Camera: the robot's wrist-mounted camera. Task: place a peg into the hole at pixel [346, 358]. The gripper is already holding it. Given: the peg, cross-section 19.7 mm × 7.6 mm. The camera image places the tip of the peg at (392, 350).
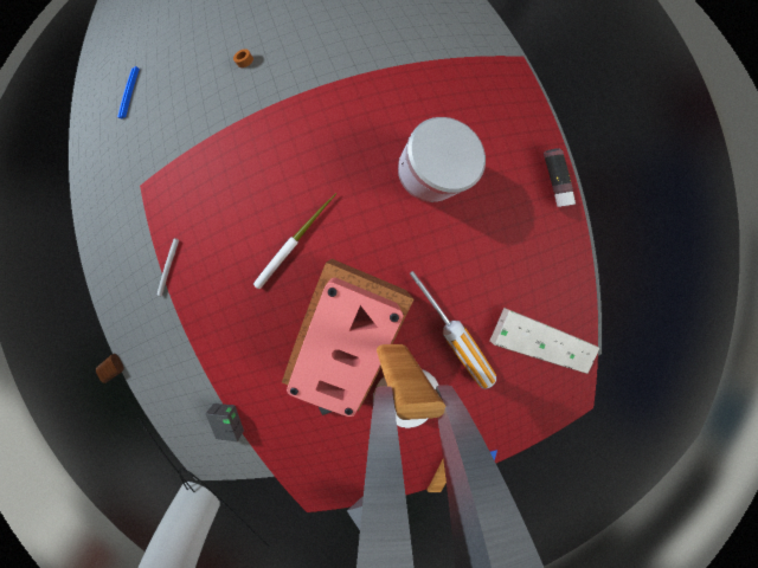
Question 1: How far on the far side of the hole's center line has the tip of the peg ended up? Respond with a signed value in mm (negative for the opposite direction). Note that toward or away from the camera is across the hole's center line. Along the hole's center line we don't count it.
-7.3
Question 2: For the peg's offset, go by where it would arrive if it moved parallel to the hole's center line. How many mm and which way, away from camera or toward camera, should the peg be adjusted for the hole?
7.3 mm away from the camera.
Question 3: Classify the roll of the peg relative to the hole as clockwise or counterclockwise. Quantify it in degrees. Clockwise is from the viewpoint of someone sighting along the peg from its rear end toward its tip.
counterclockwise, 21°
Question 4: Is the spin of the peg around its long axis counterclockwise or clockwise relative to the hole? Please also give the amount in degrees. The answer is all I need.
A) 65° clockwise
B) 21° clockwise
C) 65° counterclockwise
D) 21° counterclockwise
D
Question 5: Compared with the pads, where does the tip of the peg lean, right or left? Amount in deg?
left, 3°
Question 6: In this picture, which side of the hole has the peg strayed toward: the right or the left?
It has strayed toward the right.
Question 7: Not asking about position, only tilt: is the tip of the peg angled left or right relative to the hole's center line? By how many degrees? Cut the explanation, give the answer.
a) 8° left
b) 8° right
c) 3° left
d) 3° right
c
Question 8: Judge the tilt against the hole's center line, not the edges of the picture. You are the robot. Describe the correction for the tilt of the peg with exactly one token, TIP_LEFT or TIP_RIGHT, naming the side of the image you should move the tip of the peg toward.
TIP_RIGHT
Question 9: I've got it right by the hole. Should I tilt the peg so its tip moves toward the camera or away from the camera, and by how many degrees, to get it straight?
Tip toward the camera, 4°
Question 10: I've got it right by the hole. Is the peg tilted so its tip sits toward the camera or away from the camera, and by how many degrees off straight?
Tip away from the camera, 4°
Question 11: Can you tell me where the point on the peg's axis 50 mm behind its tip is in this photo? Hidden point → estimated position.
(409, 385)
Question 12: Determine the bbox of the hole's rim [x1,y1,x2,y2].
[331, 349, 360, 366]
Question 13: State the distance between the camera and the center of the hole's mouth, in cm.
18.1 cm
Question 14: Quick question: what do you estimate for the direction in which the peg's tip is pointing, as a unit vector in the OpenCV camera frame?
[-0.09, -0.12, 0.99]
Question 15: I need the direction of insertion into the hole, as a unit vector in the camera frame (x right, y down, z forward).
[-0.04, -0.19, 0.98]
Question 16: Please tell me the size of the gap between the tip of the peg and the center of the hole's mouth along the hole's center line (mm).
6.9 mm
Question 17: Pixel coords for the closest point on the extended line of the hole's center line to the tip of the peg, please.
(345, 362)
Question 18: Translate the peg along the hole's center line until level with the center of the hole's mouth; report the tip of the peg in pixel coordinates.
(390, 346)
